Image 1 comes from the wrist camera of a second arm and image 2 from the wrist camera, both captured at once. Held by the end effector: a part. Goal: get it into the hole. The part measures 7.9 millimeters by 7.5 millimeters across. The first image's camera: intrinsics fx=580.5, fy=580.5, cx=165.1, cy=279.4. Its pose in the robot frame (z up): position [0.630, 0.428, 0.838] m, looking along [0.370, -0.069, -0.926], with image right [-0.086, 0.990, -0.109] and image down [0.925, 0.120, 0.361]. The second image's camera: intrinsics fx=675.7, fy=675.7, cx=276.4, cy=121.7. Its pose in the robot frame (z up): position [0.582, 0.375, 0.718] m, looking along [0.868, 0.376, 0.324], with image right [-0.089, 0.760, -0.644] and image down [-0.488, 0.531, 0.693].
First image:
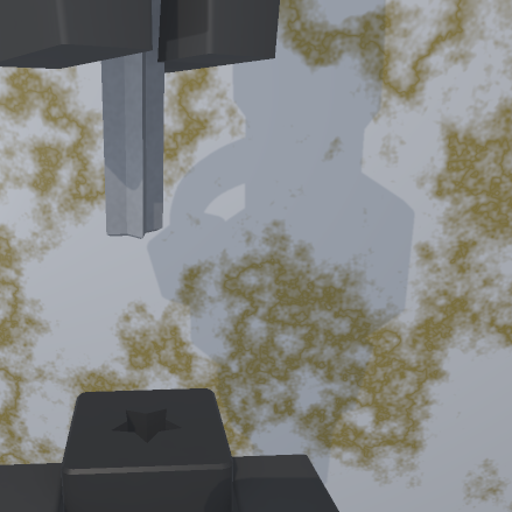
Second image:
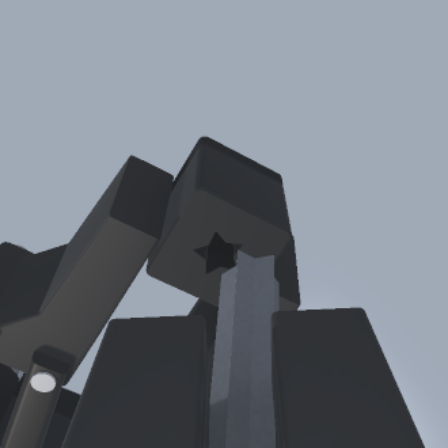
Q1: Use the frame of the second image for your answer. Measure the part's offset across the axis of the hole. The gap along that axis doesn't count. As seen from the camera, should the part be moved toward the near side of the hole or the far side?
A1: far
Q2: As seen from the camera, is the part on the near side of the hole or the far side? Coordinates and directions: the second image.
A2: near
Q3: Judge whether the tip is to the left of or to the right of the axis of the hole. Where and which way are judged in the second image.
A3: right
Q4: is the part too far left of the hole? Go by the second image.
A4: no
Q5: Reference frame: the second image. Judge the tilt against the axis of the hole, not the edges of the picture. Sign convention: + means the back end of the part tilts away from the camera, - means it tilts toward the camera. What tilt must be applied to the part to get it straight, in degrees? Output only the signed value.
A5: -8
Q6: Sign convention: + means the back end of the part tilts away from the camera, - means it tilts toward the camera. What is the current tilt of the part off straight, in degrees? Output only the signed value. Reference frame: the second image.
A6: +8
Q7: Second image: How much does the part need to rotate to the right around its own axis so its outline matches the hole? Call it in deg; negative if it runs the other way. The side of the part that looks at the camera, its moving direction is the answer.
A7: 21
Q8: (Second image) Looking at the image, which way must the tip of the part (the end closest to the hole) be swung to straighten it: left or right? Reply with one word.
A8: left
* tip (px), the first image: [131, 231]
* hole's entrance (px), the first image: [146, 423]
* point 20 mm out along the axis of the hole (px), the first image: [142, 266]
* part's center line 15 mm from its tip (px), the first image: [130, 115]
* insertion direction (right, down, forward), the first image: [0.01, 0.97, 0.26]
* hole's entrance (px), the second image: [218, 254]
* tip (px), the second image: [251, 269]
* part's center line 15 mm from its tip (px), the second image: [248, 355]
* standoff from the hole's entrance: 22.0 mm
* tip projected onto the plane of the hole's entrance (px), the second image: [247, 196]
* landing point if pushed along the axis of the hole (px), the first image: [136, 382]
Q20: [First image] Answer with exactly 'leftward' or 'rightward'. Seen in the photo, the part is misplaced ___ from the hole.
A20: leftward
